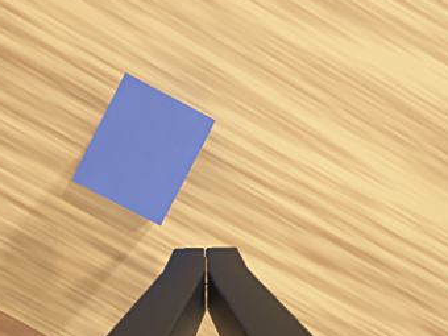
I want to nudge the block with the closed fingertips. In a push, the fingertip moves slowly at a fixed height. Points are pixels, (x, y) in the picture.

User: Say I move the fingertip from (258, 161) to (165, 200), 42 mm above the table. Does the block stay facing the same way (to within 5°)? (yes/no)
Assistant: no
